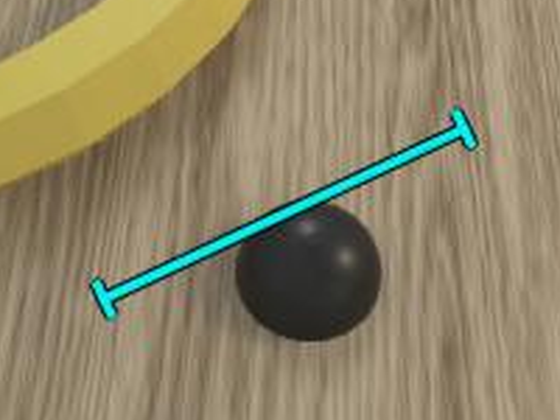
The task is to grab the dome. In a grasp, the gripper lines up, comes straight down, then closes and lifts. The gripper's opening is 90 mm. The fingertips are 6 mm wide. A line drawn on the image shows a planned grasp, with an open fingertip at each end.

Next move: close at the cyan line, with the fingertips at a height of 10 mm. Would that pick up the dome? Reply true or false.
false
